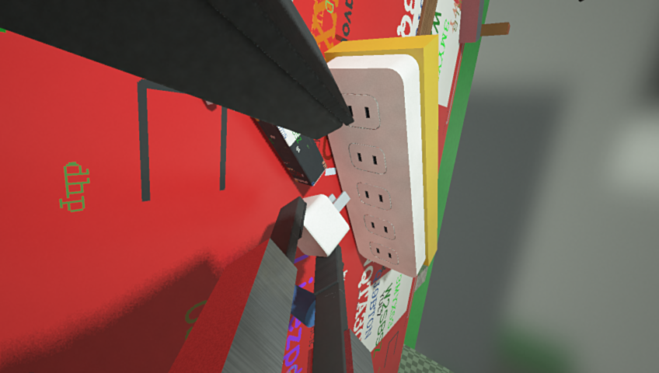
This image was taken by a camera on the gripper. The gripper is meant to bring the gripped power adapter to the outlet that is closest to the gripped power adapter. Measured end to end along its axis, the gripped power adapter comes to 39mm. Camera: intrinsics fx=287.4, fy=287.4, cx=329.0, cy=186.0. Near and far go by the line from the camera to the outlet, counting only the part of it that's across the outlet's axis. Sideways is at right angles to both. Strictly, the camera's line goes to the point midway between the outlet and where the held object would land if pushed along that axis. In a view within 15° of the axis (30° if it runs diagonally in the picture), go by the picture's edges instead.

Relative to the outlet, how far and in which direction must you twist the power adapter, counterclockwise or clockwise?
Twist it 28° clockwise.

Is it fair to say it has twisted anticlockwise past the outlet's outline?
Yes

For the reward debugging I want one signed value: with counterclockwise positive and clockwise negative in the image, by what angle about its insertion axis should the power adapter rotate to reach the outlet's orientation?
-28°

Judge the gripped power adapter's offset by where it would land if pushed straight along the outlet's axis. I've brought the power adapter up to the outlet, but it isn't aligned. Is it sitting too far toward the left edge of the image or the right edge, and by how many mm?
The right edge, 3.3 mm
